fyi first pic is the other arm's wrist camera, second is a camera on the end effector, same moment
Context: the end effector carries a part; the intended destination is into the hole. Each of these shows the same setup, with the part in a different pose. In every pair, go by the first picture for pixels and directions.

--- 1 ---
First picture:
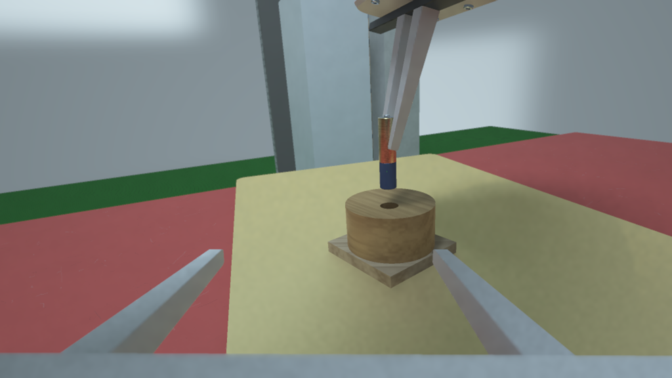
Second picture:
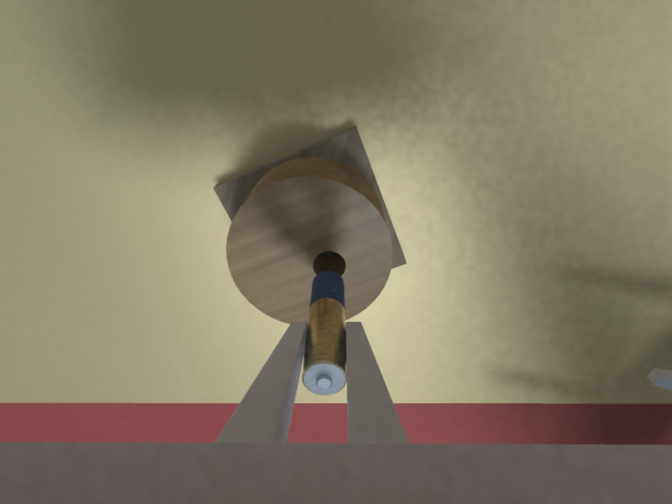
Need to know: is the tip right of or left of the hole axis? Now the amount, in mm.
left, 0.4 mm
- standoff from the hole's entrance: 12.3 mm

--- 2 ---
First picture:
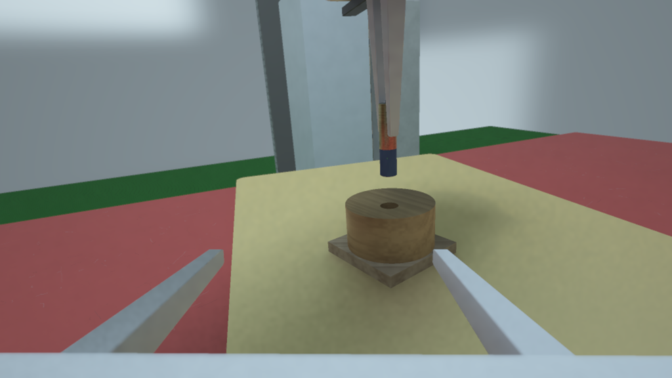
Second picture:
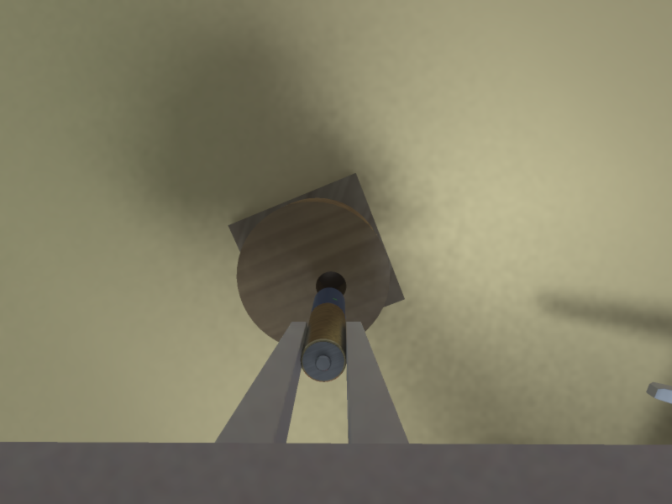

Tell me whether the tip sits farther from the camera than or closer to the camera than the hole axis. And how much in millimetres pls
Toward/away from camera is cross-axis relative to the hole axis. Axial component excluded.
0.0 mm

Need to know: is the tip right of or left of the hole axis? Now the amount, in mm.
0.0 mm
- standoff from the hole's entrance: 20.4 mm

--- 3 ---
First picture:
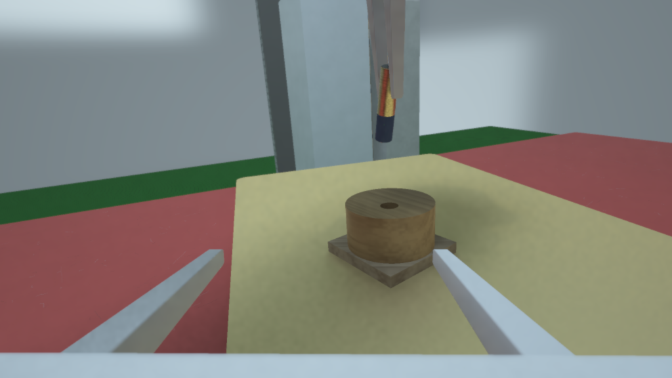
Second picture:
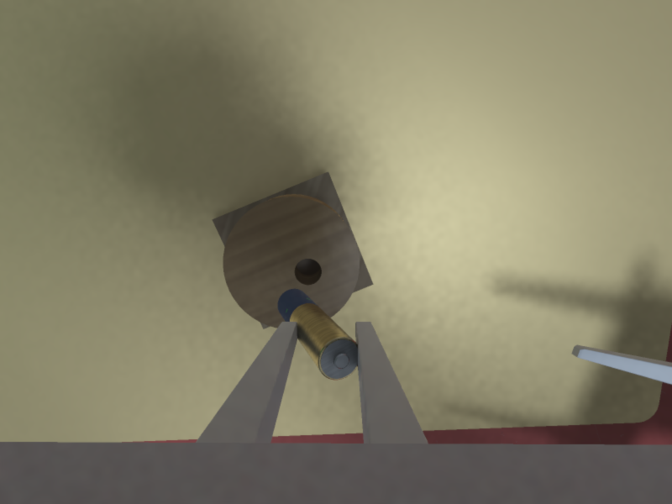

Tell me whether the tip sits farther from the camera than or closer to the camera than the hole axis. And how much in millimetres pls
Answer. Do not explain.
farther, 3.9 mm

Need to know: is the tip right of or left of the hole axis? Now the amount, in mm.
left, 2.6 mm
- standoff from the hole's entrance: 42.3 mm

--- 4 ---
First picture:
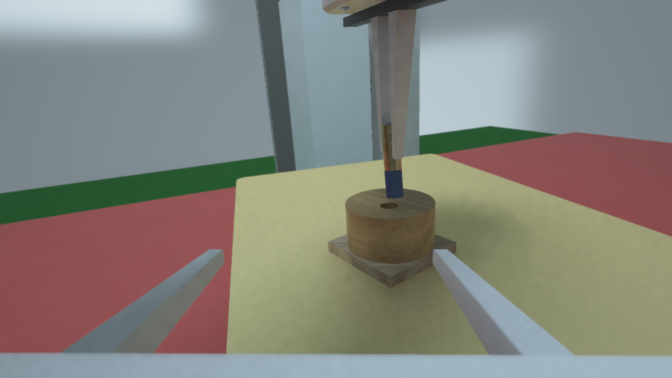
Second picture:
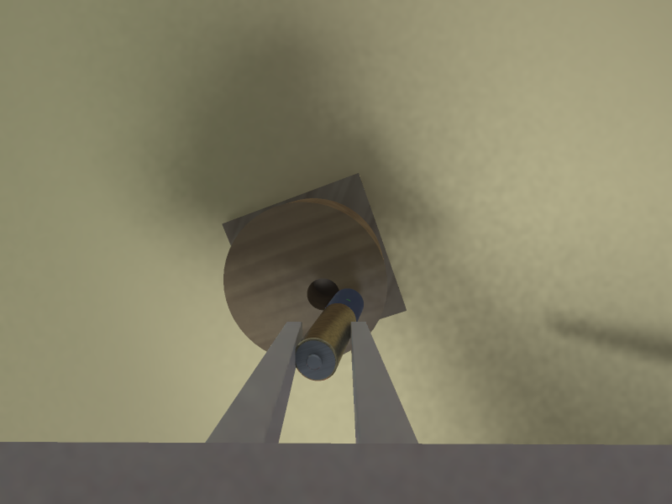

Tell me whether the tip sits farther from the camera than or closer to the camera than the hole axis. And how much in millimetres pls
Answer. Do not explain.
closer, 8.5 mm

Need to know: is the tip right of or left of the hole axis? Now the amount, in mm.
right, 3.7 mm
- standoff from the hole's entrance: 8.8 mm
